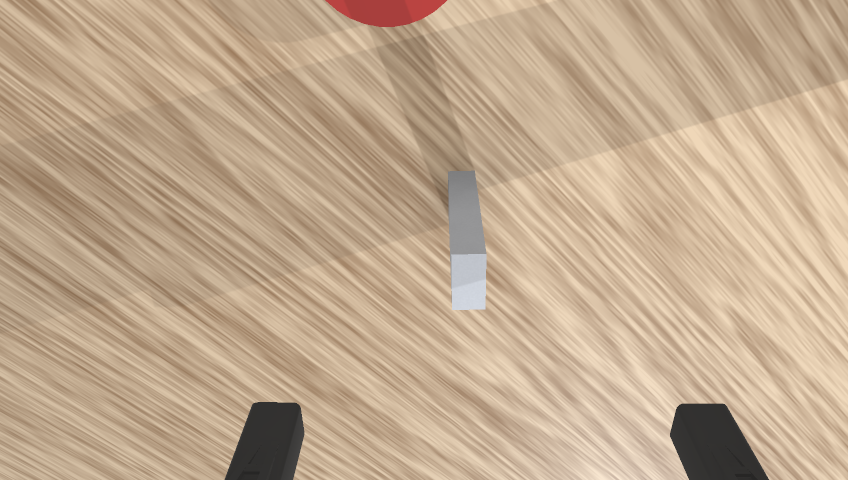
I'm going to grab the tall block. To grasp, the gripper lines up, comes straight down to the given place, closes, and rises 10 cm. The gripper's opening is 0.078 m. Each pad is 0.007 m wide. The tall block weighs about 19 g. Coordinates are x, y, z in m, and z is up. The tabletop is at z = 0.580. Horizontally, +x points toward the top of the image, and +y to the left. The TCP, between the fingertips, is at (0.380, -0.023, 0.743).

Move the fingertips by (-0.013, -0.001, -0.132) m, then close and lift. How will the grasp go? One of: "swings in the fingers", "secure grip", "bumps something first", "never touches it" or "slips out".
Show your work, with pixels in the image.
Open fingertips: (369, 205) and (558, 204)
Their height above the table: 0.030 m
Way in: clear.
The fingers overlap it by 0.044 m from their tips.
Width at the pads: 0.012 m
Once gripped, the pads press on it head-on.
Weight: about 19 g
Center of mass: (464, 232), 0.010 m horizontally from the middle of where it's gripped
The pads can hold that.
Answer: secure grip
